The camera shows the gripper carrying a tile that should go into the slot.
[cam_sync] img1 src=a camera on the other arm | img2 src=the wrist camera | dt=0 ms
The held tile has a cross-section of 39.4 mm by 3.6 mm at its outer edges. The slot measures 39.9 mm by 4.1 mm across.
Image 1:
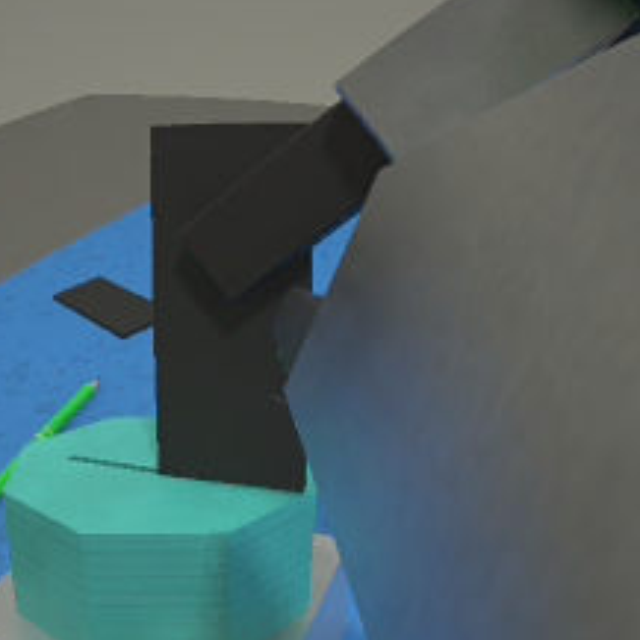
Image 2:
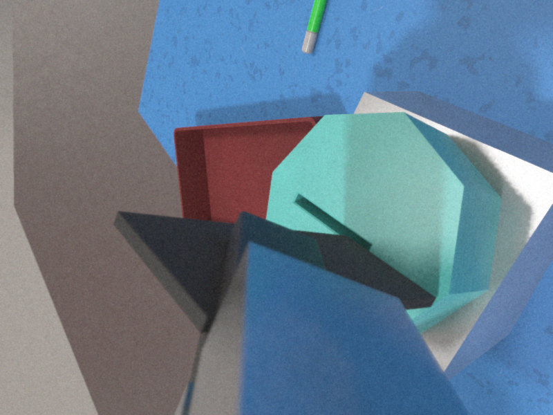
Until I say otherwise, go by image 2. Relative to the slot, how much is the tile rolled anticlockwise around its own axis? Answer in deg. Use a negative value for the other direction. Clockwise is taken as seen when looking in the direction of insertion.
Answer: 1
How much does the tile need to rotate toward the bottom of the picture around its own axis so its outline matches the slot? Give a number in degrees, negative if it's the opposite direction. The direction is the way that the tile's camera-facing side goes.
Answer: 1
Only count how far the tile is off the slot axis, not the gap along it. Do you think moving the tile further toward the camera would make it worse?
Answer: Yes
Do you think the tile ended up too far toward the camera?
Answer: Yes
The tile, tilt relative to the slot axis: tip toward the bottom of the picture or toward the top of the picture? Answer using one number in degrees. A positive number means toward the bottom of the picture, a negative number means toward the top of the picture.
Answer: 1
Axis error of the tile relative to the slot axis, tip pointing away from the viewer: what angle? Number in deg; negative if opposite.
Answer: -1
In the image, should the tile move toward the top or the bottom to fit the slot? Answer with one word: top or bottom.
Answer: top
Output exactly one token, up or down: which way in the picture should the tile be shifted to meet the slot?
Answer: up
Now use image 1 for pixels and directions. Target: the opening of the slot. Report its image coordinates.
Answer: (132, 465)
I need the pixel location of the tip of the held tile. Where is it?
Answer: (230, 481)
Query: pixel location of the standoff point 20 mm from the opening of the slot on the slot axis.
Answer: (130, 396)
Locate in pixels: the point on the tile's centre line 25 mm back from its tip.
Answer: (230, 388)
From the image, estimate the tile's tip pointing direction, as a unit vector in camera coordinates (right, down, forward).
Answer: [-0.01, 0.92, 0.38]
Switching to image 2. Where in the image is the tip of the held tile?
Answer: (385, 268)
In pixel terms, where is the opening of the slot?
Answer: (329, 221)
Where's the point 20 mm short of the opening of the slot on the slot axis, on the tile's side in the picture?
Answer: (295, 217)
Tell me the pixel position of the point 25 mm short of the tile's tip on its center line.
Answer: (343, 267)
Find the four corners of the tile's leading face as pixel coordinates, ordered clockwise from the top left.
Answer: (346, 235), (436, 297), (431, 307), (342, 243)
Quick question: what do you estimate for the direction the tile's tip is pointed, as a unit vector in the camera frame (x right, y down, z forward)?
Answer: [0.69, 0.11, 0.72]
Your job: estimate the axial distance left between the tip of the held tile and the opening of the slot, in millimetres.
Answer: 0.7
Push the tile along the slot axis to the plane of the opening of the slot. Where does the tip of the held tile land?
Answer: (386, 268)
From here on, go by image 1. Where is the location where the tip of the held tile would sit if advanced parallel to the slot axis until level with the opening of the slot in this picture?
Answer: (230, 483)
